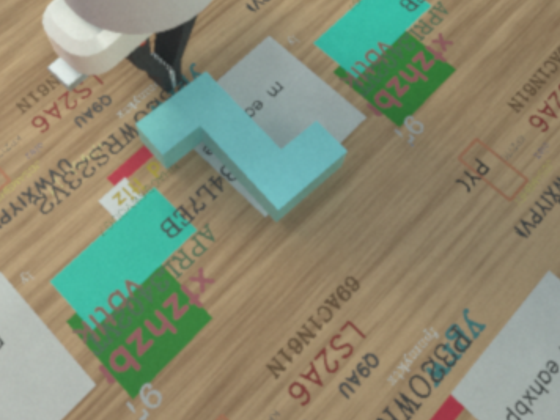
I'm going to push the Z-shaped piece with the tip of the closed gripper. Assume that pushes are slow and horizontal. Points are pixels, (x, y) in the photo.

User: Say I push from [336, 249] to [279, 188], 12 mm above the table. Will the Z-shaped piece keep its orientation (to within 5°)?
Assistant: Yes
